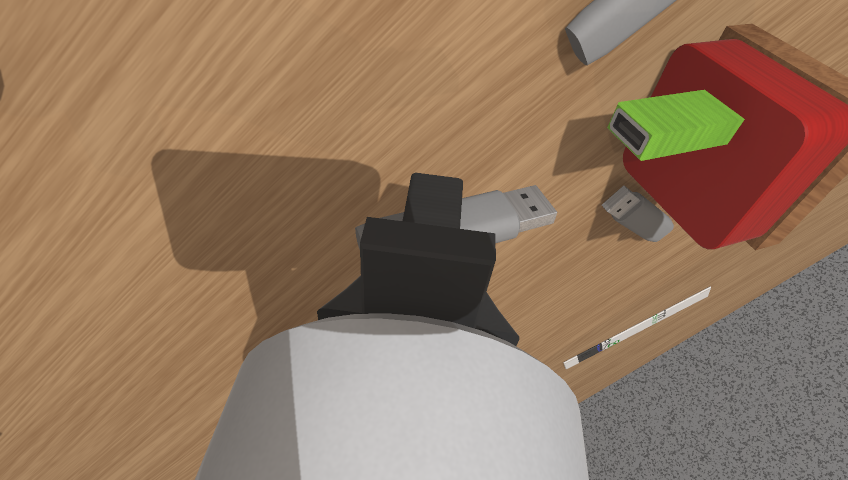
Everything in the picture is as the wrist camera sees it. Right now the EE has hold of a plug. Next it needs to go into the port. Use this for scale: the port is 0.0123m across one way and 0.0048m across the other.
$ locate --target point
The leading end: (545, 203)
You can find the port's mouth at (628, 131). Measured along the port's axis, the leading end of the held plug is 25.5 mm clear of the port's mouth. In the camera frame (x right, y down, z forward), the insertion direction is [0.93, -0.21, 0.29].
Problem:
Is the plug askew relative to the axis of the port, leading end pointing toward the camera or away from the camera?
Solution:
toward
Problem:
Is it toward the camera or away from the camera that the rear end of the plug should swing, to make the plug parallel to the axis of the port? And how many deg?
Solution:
toward, 2°
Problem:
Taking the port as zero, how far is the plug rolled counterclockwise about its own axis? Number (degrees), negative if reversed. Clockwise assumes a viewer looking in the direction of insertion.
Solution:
1
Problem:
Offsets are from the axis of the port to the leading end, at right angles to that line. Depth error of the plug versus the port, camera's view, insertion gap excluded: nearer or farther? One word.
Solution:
farther
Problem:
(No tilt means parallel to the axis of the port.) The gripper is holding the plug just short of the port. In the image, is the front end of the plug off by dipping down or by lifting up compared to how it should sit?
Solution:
up
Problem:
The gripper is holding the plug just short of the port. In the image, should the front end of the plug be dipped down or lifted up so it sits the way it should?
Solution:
down
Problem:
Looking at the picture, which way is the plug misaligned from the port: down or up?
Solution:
Down
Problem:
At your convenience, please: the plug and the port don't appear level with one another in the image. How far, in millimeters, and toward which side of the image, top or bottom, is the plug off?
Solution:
Toward the bottom, 15.5 mm
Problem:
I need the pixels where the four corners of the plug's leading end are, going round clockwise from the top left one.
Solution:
(536, 184), (558, 212), (554, 223), (532, 195)
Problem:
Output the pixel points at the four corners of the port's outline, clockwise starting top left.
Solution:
(618, 111), (646, 136), (638, 151), (612, 126)
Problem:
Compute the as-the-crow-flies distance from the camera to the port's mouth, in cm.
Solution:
14.6 cm
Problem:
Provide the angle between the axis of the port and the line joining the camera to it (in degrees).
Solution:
48°
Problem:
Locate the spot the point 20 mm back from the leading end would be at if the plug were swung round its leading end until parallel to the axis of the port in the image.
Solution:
(481, 217)
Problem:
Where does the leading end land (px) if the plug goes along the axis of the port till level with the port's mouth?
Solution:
(618, 188)
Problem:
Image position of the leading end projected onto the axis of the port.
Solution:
(550, 144)
